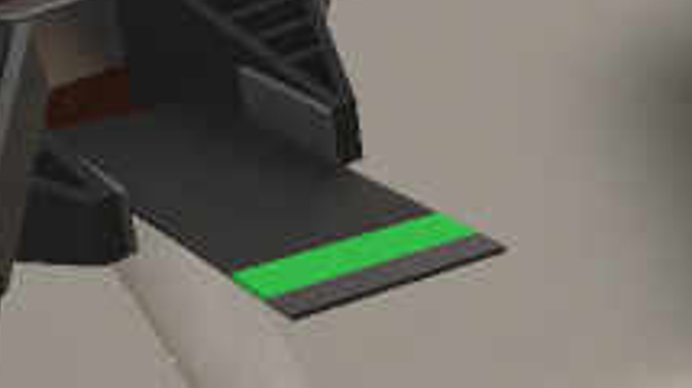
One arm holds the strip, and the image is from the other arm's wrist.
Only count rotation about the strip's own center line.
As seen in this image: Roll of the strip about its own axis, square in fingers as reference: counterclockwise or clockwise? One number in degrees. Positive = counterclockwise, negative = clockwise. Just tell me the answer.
-8
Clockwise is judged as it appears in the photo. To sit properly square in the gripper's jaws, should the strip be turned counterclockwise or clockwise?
counterclockwise
